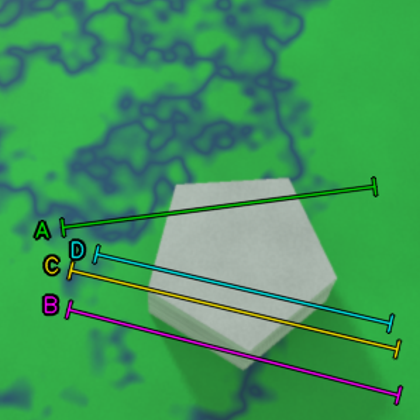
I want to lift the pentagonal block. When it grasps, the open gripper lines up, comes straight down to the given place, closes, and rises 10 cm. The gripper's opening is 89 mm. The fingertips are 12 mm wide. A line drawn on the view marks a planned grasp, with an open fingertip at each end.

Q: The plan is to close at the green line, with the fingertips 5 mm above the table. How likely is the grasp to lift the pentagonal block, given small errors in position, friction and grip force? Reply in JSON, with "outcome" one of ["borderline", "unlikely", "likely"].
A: {"outcome": "likely"}
